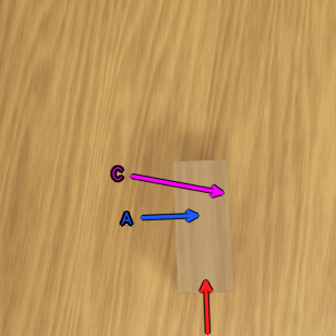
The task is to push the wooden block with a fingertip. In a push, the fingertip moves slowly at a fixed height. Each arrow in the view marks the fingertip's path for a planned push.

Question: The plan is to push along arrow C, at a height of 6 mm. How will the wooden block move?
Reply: It slides, and turns clockwise by about 45° (seen from above).
